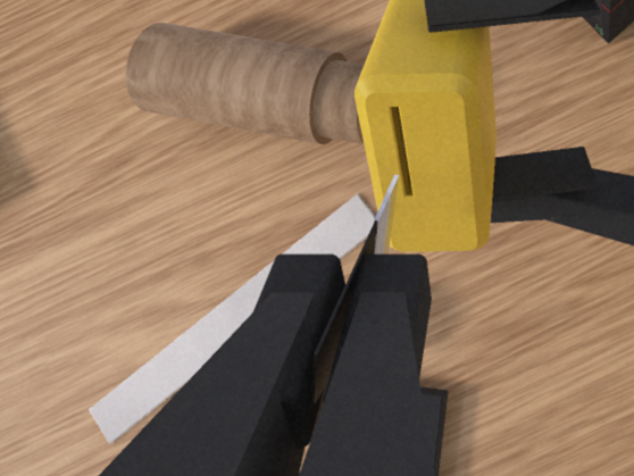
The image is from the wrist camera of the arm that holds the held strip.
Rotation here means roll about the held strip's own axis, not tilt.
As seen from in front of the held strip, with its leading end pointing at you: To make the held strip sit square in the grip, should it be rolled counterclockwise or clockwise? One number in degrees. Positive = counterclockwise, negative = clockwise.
-12
